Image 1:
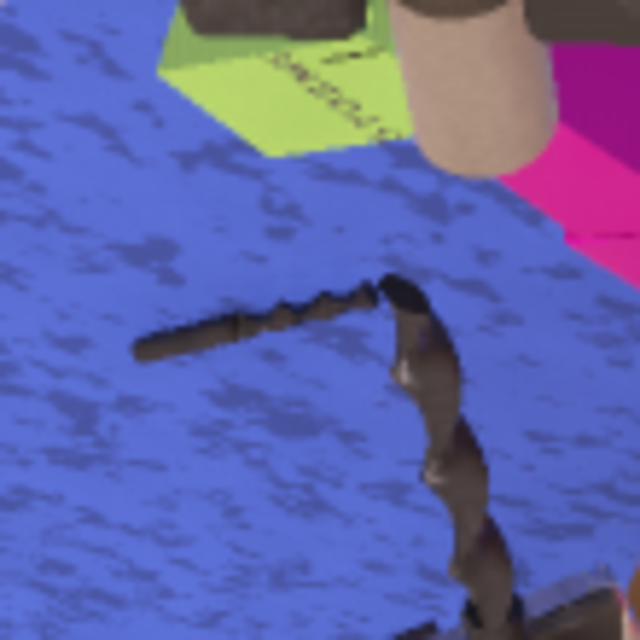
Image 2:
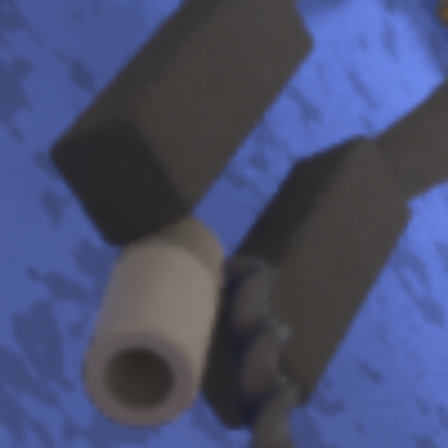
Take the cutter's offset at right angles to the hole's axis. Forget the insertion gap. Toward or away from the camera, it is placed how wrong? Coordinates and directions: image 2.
Too much toward the camera
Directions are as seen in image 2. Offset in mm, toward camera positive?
10 mm
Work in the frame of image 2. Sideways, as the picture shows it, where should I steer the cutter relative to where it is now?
Further left
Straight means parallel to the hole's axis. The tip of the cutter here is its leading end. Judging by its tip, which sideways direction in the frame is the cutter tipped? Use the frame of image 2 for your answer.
Left
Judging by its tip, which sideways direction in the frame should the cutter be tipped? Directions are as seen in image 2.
Right
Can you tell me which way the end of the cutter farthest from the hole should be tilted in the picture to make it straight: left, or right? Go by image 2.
Left
